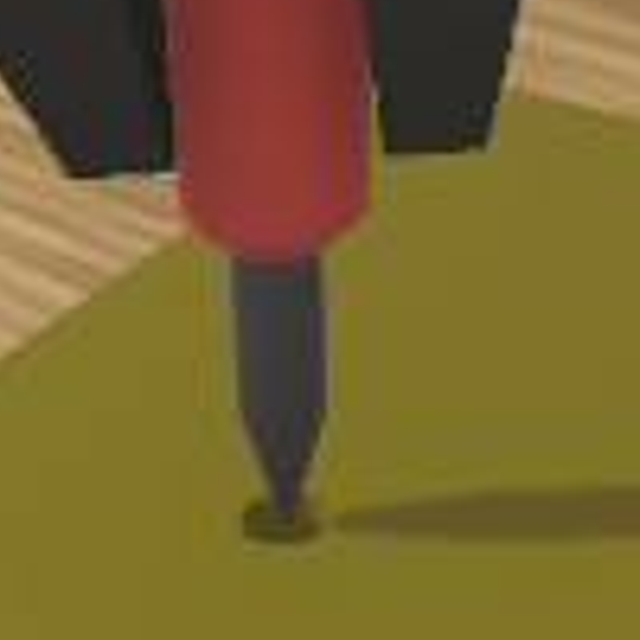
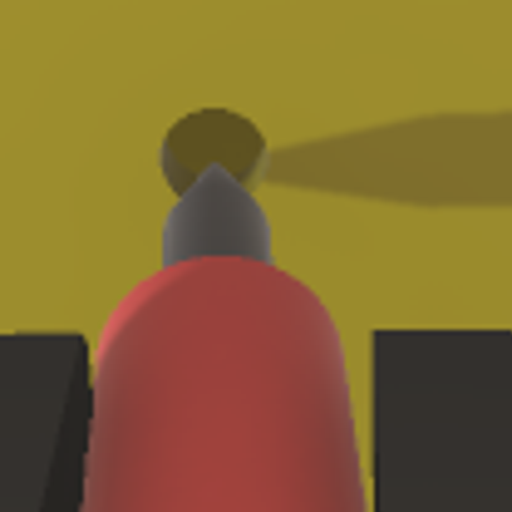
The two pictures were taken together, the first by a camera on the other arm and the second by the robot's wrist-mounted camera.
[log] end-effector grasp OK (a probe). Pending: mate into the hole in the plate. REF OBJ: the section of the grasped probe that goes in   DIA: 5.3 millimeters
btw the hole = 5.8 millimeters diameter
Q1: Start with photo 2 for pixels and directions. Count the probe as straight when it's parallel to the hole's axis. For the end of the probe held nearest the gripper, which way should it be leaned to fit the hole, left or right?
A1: left
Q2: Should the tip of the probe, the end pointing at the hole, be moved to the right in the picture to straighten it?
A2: Yes
